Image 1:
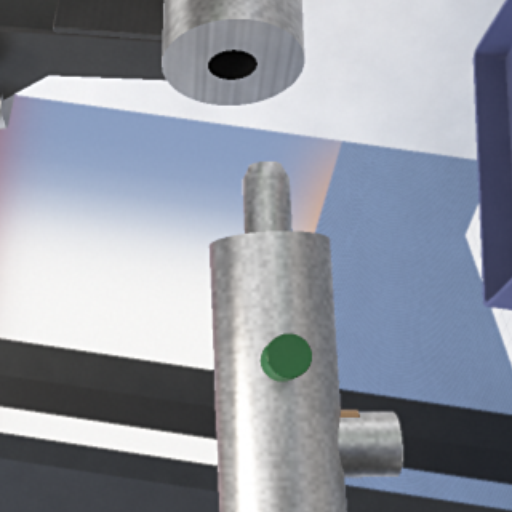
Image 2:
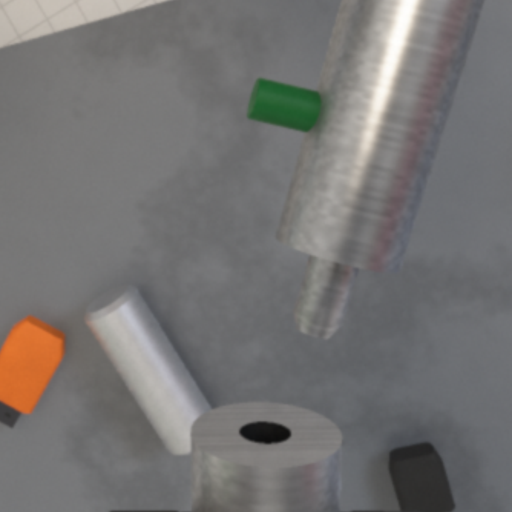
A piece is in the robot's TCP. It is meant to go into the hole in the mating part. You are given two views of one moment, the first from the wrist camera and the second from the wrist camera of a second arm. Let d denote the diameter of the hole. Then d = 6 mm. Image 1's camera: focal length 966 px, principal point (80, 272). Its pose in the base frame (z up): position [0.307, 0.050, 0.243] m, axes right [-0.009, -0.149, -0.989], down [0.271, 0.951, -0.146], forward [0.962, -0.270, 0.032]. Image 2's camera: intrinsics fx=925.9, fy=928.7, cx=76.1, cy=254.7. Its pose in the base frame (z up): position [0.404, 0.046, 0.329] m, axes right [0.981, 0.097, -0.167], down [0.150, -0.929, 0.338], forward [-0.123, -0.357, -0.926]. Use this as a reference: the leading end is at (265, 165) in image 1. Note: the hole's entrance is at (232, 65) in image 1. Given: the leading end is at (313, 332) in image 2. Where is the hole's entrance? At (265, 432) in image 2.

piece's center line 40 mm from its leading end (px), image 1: (281, 495)
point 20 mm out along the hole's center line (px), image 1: (233, 207)
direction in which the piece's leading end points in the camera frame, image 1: [-0.02, -0.99, 0.17]
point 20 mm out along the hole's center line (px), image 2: (267, 267)
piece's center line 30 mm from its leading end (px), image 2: (387, 80)
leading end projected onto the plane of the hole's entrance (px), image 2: (311, 416)
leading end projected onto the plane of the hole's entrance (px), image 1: (263, 94)
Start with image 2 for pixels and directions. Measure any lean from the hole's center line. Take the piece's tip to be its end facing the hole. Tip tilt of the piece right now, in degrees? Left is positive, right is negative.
+14°
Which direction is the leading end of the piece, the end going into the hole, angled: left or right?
left
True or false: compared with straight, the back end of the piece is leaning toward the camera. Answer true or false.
false
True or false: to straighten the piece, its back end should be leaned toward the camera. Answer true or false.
true
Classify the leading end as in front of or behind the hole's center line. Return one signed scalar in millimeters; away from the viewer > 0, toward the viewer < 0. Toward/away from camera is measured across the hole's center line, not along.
+5.3
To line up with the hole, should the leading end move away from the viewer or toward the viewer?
toward
